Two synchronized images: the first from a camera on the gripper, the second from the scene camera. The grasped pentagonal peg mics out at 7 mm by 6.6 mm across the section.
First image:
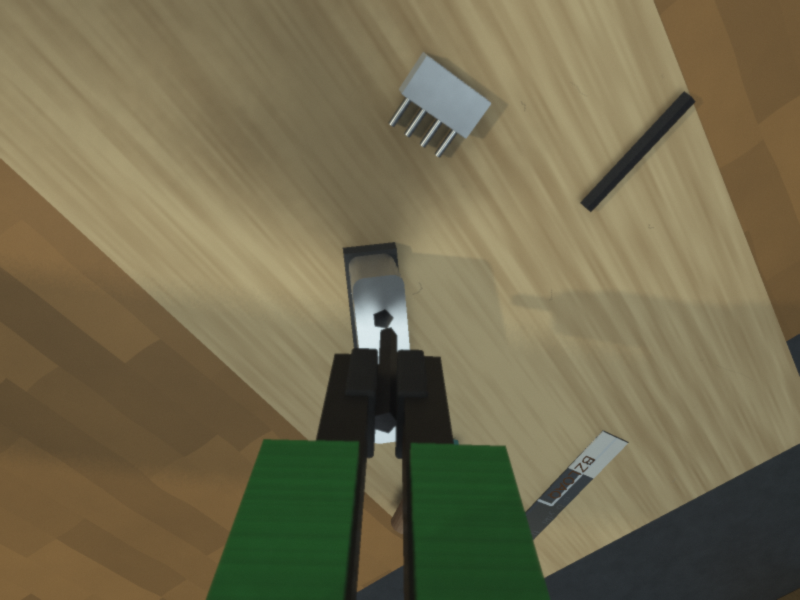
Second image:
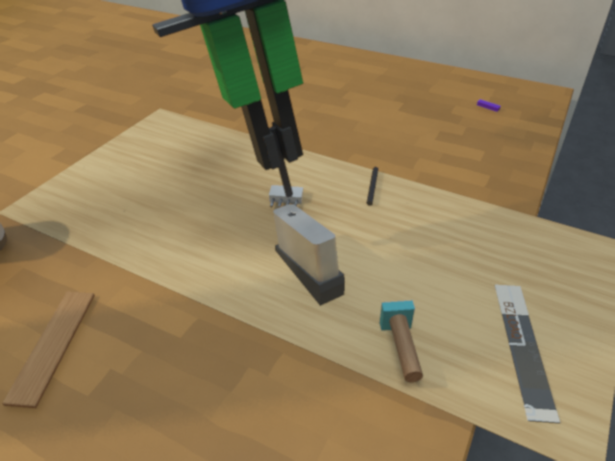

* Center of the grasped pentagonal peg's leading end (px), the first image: [388, 335]
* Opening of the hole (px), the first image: [382, 319]
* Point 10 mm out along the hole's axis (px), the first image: [385, 327]
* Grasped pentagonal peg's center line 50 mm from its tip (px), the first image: [385, 400]
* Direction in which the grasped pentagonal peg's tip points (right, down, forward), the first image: [-0.01, -0.35, 0.94]
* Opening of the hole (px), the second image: [292, 214]
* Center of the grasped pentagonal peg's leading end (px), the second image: [289, 195]
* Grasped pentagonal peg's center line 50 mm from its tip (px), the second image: [275, 142]
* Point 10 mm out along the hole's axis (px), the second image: [290, 204]
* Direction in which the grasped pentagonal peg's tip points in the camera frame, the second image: [0.20, 0.80, 0.56]
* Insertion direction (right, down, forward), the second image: [0.12, 0.86, 0.49]
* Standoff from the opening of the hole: 18 mm
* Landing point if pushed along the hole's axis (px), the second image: [292, 214]
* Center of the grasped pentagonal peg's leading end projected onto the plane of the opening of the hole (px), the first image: [383, 319]
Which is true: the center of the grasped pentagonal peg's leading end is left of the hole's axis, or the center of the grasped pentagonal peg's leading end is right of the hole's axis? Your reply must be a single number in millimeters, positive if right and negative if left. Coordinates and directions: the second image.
0
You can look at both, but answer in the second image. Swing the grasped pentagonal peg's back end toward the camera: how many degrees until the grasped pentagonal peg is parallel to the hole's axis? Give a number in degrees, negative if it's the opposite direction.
-4
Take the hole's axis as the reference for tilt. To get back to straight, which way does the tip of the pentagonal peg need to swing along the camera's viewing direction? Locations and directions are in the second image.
Toward the camera
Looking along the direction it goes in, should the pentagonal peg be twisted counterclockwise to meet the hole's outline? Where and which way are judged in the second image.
Yes.
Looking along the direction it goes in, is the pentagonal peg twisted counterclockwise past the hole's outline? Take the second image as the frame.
No.
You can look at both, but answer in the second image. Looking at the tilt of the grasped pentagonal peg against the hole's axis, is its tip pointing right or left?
Right
